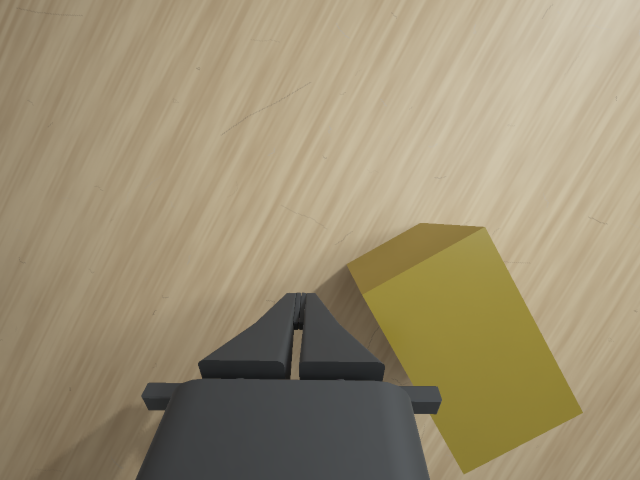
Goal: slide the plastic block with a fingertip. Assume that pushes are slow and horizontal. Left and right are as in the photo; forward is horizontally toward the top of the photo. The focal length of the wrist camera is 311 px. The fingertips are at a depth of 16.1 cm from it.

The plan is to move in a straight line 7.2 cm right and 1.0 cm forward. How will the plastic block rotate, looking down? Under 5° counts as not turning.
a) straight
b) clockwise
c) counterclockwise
b
